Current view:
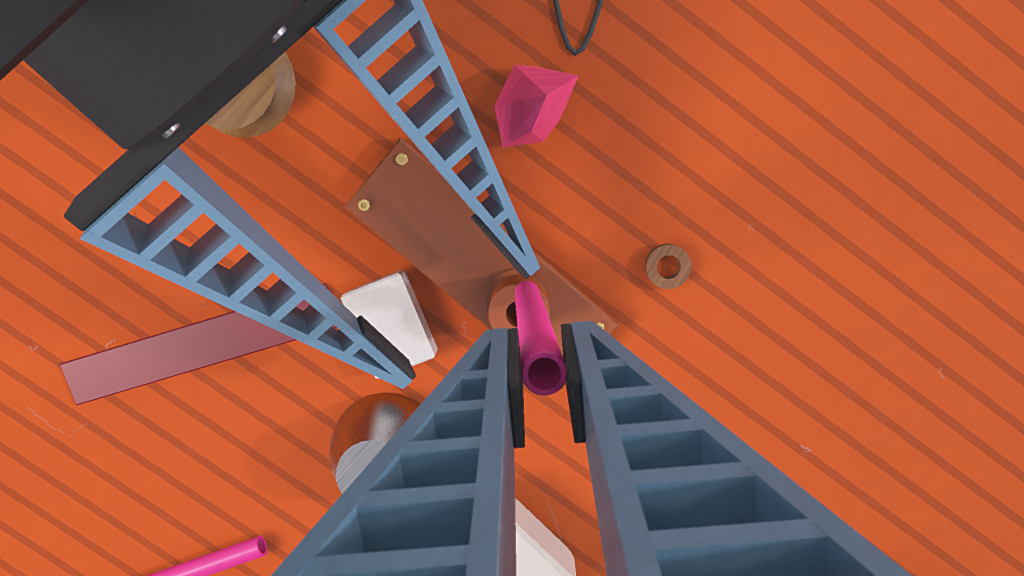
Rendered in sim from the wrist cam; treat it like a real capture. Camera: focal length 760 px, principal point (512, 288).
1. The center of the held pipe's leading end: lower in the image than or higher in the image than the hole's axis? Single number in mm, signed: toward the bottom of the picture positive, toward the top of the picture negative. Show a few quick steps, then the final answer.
Tip at (527, 292), hole at (519, 314)
Gap along the axis ≈ 2.3 mm
Pushed straight in, it lands at (526, 291)
Its miss has a component of 22.4 px toward the top of the picture
Scale that way ≈ 2.97 px/mm
Offset = 22.4 / 2.97 = 7.5 mm
So: -7.5
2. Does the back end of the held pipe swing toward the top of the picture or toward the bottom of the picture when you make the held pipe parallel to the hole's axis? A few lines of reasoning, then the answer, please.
Tip at (527, 292)
50 mm back along its center line: (531, 315)
If it were straight, that would be at (527, 324)
The difference has a component of 8.9 px toward the top of the picture
At about 3.73 px/mm, that's 8.9 / 3.73 = 2.4 mm
Its back end leans asin(2.4 / 50) = 3° that way, so its tip points toward the bottom of the picture
So: down
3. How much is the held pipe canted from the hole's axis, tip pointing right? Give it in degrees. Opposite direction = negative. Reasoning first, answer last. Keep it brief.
Tip at (527, 292)
50 mm back along its center line: (531, 315)
If it were straight, that would be at (527, 324)
The difference has a component of 4.3 px right
At about 3.81 px/mm, that's 4.3 / 3.81 = 1.1 mm
Its back end leans asin(1.1 / 50) = 1° that way, so its tip points left
So: -1
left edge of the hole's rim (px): (505, 314)
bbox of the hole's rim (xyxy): [505, 300, 532, 327]
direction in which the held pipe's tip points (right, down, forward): [-0.01, -0.11, 0.99]
